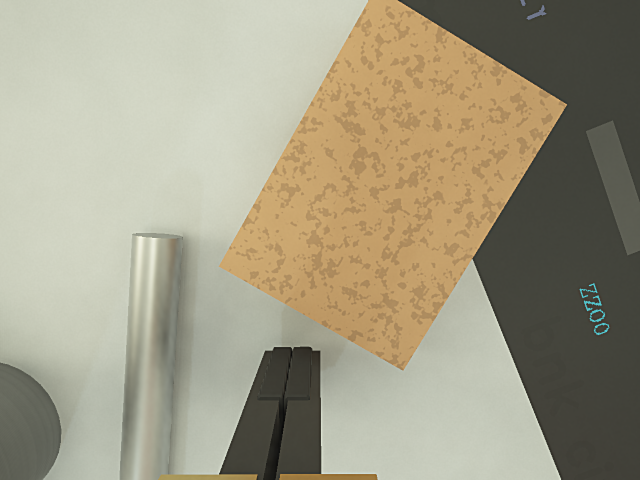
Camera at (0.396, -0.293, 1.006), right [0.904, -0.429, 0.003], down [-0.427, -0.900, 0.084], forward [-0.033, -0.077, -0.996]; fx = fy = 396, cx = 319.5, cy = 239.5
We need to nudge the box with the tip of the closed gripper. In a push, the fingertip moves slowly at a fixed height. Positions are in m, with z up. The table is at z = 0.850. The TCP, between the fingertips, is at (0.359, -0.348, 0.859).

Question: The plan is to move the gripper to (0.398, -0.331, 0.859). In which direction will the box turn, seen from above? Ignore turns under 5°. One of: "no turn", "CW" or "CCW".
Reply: CCW

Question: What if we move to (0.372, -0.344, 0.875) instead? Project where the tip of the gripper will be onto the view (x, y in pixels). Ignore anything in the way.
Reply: (320, 372)

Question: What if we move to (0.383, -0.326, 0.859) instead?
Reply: (326, 302)
